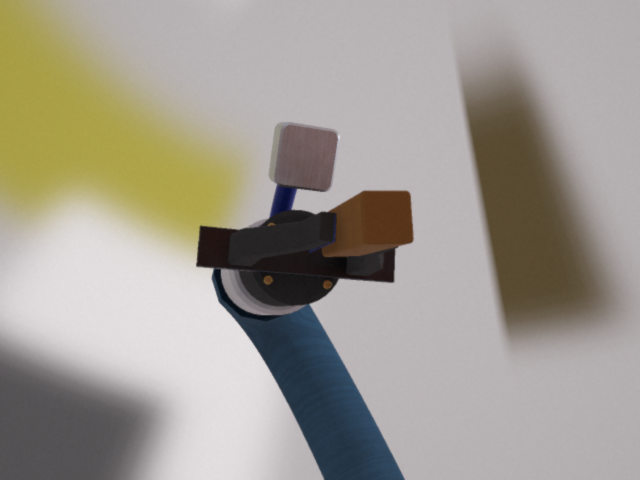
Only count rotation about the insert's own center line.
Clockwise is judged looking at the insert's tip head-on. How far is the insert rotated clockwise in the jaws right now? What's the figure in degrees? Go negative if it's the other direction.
-6.8
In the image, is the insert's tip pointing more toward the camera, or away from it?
toward
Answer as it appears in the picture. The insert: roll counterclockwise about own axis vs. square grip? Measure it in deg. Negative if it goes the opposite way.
6.8
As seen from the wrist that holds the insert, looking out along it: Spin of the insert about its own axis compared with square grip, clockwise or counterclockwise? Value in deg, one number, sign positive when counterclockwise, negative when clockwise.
-6.8
